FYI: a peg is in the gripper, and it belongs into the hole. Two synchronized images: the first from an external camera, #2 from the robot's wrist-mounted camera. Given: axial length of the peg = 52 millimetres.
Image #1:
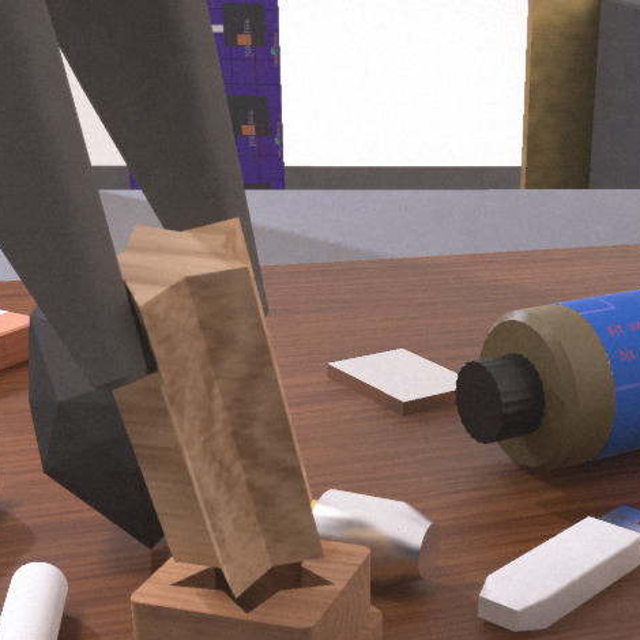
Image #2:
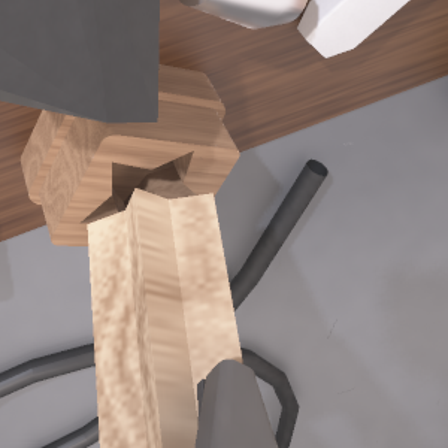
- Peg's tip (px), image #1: (254, 542)
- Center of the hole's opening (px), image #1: (255, 572)
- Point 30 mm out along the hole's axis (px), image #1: (246, 400)
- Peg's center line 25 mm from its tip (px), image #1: (216, 417)
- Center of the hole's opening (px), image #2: (146, 197)
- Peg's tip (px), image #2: (155, 217)
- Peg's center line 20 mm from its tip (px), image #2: (168, 321)
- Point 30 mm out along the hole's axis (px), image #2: (199, 328)
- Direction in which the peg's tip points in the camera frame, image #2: [-0.14, -0.77, 0.63]
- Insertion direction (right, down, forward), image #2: [-0.34, -0.59, 0.73]
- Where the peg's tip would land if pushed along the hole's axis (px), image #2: (147, 197)
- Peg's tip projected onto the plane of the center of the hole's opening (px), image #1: (256, 572)
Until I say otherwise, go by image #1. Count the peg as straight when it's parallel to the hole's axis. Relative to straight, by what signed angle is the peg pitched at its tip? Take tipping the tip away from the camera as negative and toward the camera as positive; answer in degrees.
-13°
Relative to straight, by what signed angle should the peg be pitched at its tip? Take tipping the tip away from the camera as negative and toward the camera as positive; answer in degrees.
+13°
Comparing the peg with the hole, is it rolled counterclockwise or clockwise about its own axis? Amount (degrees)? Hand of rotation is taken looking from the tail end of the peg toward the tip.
9° clockwise
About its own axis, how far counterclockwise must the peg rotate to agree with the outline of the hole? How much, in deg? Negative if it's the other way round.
9
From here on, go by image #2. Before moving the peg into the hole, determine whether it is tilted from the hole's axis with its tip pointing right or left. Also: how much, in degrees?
14° right
